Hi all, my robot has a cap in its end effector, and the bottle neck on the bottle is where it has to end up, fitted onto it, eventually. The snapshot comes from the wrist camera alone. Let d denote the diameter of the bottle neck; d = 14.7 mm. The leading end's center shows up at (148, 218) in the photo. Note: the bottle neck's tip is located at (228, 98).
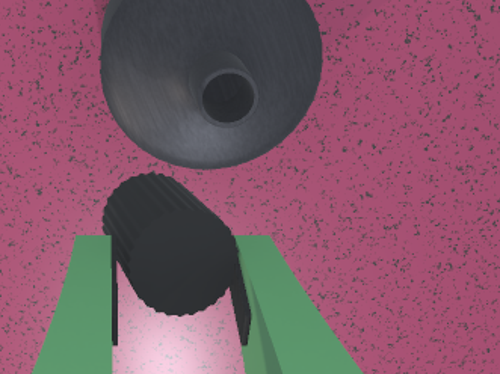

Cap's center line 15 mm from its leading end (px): (167, 242)
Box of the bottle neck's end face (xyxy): [196, 67, 259, 128]
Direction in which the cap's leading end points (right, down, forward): [-0.19, -0.19, 0.96]
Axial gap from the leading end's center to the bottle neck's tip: 22 mm

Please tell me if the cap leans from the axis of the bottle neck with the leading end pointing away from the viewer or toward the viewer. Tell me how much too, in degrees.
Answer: 5° away

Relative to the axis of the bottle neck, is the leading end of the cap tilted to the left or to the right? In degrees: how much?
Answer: 13° left

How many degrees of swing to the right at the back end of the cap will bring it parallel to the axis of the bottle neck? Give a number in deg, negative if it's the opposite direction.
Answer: -13

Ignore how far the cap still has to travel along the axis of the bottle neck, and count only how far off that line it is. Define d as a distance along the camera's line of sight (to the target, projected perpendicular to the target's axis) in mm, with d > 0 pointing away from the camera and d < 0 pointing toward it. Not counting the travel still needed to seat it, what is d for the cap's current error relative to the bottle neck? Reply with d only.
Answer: 13
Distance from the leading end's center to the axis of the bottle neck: 28 mm
